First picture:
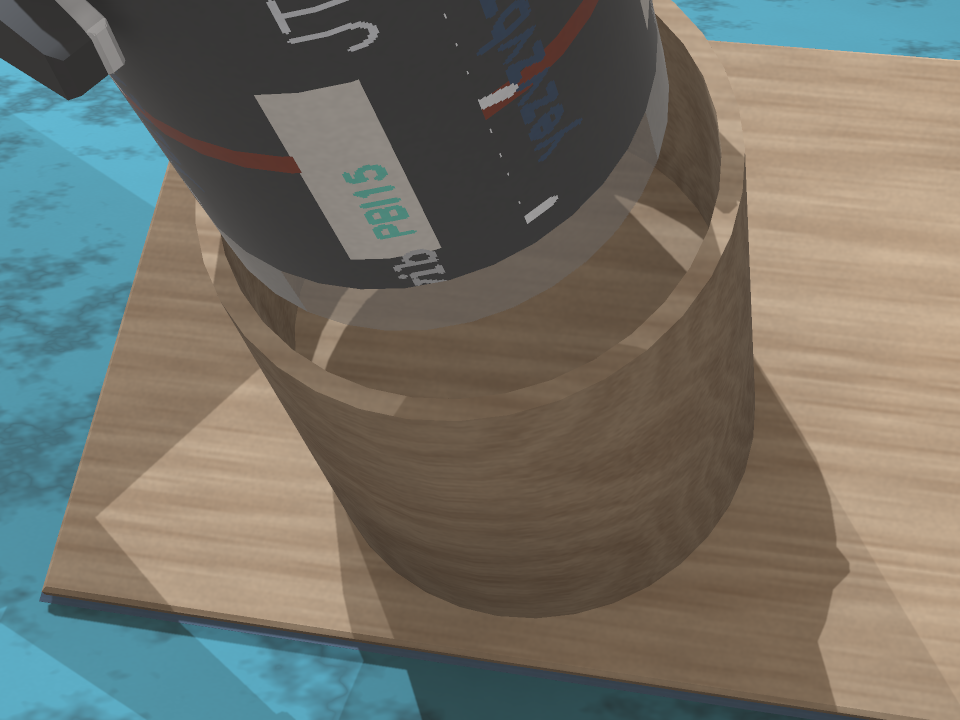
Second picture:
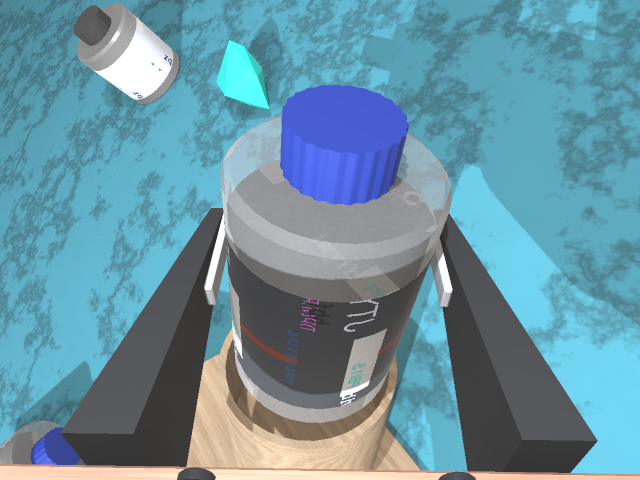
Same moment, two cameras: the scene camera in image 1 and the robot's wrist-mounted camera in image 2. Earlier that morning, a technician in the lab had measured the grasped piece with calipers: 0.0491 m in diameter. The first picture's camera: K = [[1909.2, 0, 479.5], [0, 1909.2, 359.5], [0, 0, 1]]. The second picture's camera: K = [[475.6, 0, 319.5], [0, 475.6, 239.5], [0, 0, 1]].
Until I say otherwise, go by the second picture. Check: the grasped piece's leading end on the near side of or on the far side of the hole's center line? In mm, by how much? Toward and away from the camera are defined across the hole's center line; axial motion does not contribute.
near side, 1.4 mm
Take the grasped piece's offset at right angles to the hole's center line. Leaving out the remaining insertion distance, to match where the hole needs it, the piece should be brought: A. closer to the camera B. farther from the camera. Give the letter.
B
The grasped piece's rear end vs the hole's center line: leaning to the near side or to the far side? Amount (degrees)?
near side, 2.9 degrees
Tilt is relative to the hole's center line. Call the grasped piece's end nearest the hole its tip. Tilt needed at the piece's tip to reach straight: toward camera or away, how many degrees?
Toward, 2.9°
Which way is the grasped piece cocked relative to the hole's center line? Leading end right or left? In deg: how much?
left, 2.7 degrees
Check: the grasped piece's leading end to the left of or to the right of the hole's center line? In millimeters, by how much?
right, 1.2 mm
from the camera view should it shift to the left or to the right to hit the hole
to the left
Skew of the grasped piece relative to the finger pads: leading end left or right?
left
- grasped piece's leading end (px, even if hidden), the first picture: (435, 125)
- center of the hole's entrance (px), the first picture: (464, 165)
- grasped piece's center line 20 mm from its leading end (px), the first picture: (385, 13)
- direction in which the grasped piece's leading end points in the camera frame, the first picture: [0.21, 0.42, 0.88]
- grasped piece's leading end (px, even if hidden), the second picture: (312, 350)
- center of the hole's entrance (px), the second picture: (308, 360)
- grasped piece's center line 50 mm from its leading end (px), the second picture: (327, 242)
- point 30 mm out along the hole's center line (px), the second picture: (310, 302)
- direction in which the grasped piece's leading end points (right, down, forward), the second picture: [-0.09, 0.69, 0.72]
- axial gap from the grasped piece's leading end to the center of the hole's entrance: 8.0 mm
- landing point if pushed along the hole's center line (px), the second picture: (311, 363)
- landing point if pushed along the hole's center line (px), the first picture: (447, 164)
